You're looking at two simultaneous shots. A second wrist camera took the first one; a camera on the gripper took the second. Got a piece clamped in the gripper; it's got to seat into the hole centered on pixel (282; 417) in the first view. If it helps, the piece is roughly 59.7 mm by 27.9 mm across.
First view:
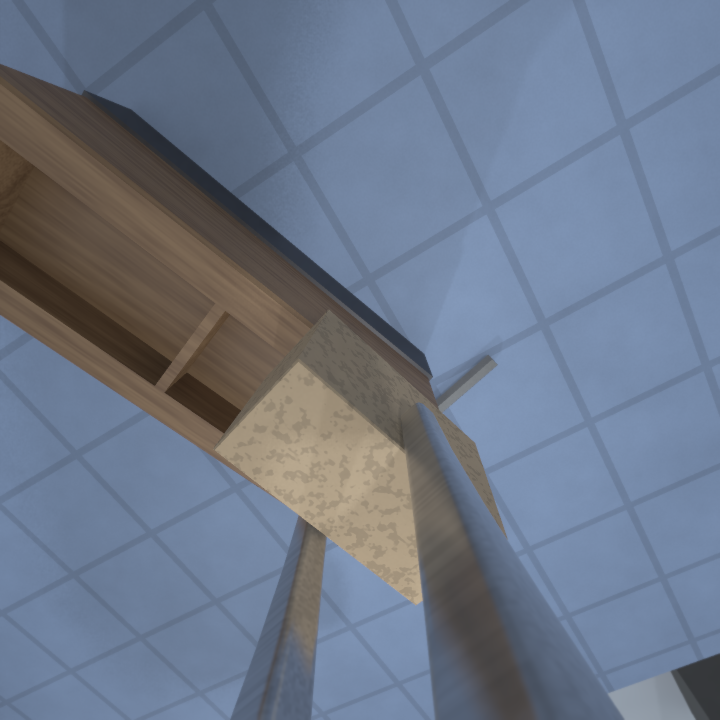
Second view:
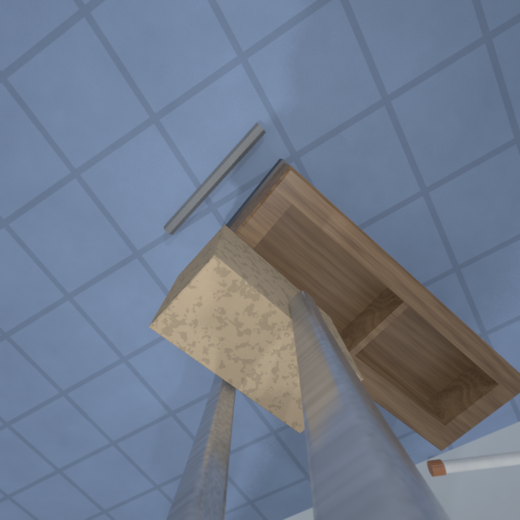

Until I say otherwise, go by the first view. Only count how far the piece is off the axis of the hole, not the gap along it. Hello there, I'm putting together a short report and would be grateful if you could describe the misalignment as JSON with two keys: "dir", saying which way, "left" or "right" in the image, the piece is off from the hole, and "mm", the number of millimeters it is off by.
{"dir": "right", "mm": 26}
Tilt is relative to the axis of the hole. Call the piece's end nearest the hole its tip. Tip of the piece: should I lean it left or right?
Left.
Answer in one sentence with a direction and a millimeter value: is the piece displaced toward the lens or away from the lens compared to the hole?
It is displaced 10 mm toward the lens.
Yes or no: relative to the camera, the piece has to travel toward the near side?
No
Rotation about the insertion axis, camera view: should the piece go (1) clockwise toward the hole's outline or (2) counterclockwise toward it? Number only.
2
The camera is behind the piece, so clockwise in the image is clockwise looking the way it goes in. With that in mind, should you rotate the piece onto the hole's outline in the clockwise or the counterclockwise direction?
Rotate it in the counterclockwise direction.
